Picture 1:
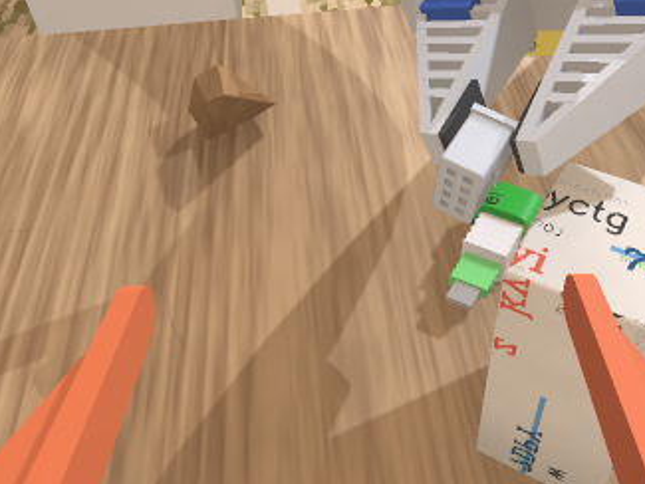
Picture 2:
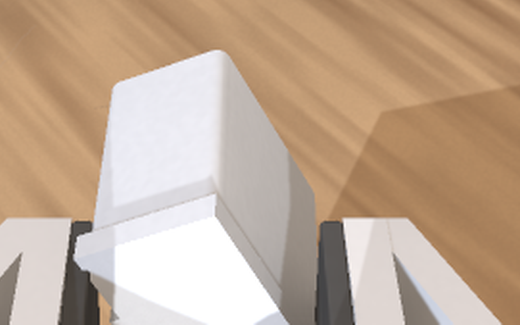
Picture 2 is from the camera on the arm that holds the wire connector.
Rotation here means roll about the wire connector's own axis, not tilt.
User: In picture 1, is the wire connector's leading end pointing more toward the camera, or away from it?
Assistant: toward
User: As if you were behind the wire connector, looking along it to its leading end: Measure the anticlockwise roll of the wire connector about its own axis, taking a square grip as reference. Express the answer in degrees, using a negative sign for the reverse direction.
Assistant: 26
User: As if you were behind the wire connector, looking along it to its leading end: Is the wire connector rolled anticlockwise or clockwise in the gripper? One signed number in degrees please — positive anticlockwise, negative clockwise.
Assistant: 26
